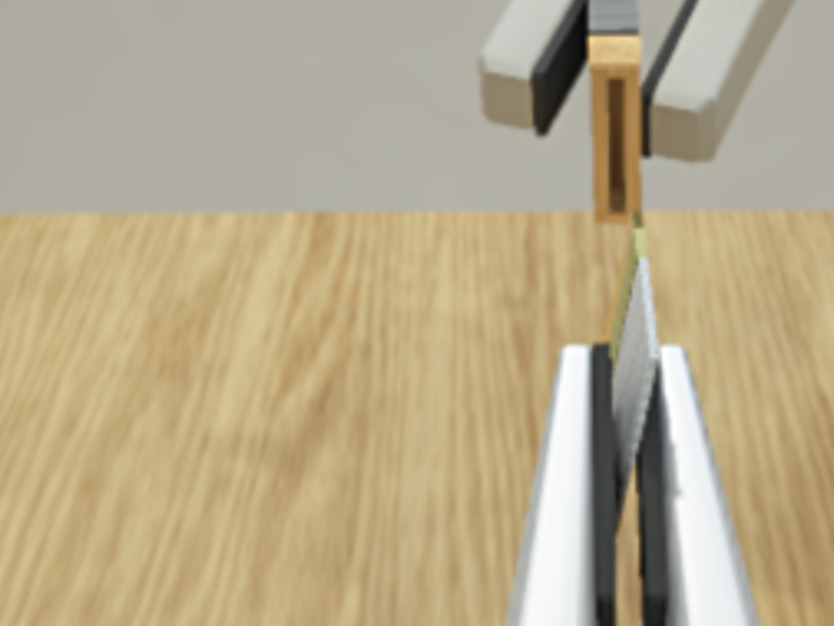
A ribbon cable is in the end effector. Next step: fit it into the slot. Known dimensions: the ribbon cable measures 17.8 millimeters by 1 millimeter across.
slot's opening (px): (616, 148)
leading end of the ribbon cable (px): (618, 295)
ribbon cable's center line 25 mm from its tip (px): (630, 440)
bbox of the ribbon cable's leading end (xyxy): [595, 209, 642, 378]
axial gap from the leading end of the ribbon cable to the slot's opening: 2.31 cm
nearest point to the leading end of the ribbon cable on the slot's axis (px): (622, 306)
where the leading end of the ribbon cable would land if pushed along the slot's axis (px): (613, 138)
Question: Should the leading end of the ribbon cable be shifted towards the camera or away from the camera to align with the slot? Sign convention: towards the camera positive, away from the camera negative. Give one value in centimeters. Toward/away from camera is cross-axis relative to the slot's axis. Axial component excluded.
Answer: -0.14
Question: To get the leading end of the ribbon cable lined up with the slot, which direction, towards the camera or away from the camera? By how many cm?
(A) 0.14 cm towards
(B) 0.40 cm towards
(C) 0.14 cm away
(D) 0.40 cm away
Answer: C
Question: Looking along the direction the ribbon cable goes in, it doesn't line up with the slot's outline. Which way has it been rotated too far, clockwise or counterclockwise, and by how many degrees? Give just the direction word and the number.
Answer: clockwise 12
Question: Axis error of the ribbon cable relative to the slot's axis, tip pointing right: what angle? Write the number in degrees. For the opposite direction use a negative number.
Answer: -1
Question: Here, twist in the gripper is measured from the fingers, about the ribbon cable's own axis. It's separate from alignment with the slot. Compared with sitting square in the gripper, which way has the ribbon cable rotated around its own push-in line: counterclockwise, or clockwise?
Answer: It has rotated clockwise, by 10 degrees.
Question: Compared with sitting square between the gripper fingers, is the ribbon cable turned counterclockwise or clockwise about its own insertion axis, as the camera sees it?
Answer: Clockwise
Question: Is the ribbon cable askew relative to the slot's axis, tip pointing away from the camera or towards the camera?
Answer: away
